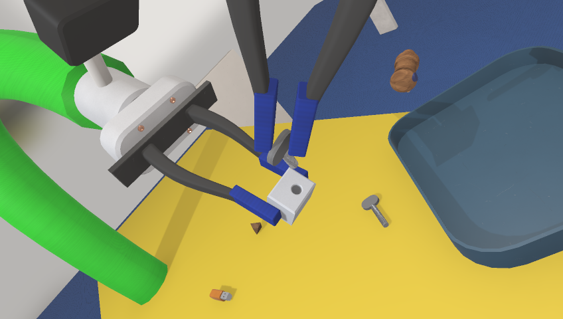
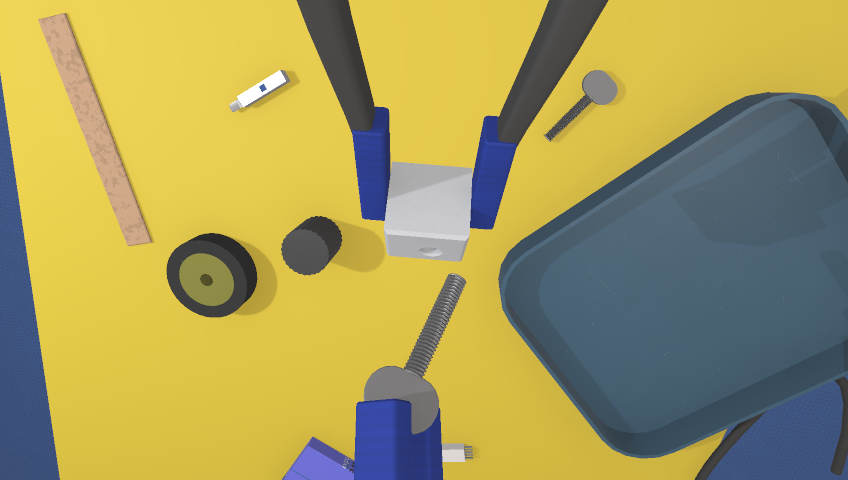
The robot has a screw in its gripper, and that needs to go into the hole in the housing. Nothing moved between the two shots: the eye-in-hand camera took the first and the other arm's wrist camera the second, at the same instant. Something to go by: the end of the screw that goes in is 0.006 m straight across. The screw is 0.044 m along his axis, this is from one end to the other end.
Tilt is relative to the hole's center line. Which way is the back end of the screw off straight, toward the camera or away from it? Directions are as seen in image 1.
Toward the camera, by 17.5°.
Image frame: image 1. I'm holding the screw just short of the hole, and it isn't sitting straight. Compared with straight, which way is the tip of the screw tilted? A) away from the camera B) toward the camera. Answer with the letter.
A
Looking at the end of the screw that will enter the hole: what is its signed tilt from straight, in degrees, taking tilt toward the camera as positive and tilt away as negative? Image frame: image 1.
-17.5°
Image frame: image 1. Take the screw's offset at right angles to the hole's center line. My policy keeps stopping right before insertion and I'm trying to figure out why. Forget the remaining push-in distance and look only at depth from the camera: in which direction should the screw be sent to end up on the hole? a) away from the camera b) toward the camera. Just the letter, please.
b
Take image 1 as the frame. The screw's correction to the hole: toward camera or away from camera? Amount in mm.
Toward camera, 10.9 mm.
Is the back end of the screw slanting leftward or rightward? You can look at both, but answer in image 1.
It slants leftward.
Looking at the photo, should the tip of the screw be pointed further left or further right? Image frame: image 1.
It should be pointed further left.
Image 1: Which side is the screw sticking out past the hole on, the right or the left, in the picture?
left
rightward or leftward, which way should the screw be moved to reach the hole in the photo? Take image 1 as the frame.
rightward
